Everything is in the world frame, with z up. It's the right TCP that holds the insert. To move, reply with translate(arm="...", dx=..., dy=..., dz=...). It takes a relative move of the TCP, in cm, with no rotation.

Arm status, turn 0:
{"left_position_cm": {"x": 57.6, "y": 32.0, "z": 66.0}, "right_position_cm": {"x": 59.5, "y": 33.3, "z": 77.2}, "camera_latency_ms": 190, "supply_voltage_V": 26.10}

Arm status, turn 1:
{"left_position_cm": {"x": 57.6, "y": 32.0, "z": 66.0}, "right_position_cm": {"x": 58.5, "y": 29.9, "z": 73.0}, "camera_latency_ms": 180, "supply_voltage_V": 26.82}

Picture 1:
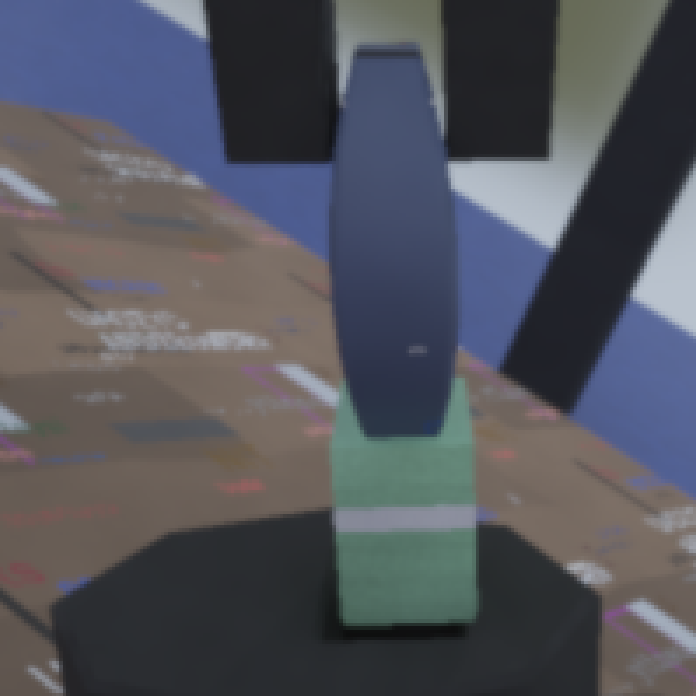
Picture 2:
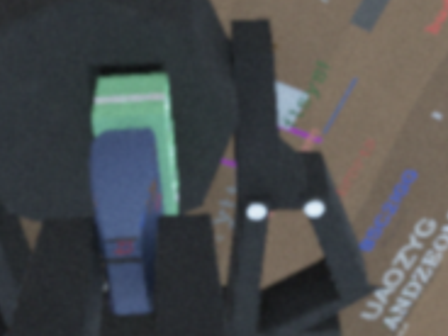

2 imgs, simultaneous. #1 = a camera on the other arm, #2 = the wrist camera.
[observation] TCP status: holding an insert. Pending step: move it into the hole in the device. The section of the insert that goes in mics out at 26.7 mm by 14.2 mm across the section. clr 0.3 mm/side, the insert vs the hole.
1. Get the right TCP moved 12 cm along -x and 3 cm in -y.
translate(arm="right", dx=-12.0, dy=-3.0, dz=0.0)
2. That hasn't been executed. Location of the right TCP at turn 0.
{"x": 59.5, "y": 33.3, "z": 77.2}
